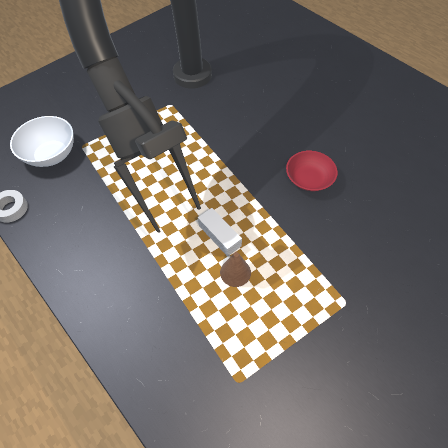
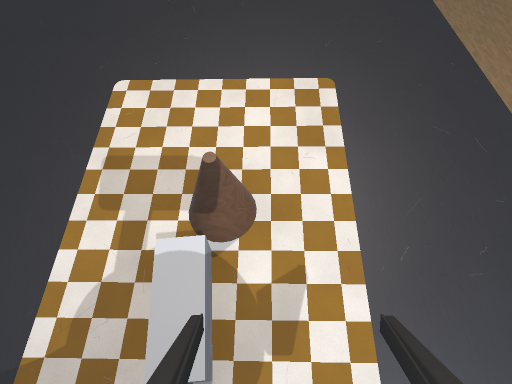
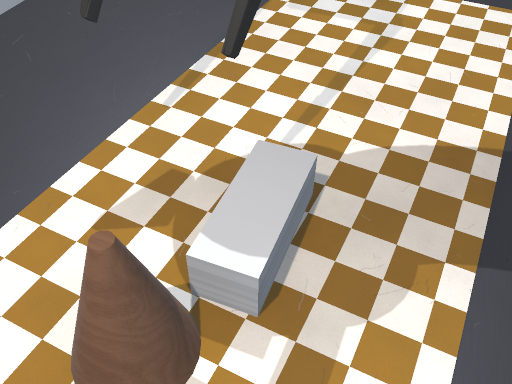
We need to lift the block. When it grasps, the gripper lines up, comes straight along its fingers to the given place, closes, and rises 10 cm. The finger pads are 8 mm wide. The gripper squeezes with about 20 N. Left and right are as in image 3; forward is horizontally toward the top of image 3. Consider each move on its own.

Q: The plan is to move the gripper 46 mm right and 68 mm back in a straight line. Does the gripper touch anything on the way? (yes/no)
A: no

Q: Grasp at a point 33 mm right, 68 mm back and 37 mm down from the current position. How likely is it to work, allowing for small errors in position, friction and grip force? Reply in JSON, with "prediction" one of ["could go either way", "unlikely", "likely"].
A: {"prediction": "unlikely"}

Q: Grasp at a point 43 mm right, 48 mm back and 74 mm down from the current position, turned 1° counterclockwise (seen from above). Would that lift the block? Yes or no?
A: Yes

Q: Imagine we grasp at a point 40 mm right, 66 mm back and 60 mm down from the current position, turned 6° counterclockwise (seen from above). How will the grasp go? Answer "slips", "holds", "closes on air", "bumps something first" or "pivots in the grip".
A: holds

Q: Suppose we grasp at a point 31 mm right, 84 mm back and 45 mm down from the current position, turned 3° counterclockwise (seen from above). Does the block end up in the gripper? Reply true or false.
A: false

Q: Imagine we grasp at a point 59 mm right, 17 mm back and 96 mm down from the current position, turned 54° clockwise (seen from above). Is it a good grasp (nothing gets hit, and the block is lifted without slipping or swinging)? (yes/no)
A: no
